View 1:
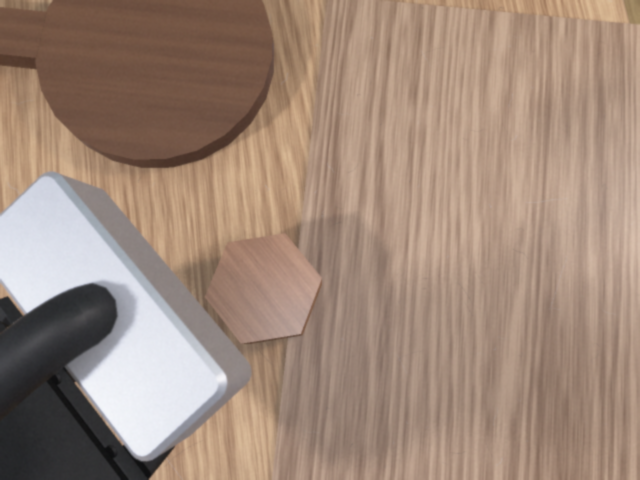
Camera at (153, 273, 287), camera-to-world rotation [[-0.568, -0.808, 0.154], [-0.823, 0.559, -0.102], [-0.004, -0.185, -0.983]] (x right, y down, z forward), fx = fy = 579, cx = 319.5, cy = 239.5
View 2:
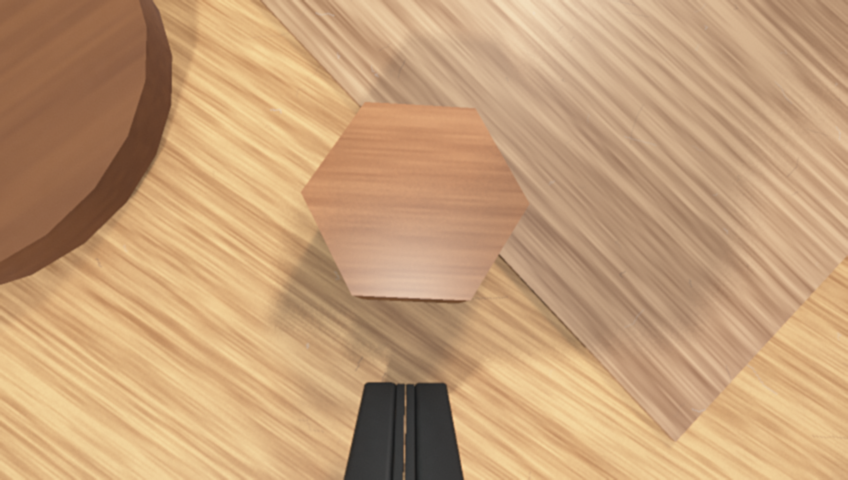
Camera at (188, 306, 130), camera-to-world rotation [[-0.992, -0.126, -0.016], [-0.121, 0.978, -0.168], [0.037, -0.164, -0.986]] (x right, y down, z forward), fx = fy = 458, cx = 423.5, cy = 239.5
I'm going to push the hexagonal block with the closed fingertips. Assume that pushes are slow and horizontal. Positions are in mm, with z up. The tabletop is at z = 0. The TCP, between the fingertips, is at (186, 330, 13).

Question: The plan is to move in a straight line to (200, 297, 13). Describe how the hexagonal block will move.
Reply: It slides, and turns clockwise by about 10° (seen from above).

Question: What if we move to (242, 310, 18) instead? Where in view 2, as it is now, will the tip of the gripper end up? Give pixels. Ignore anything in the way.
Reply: (181, 302)
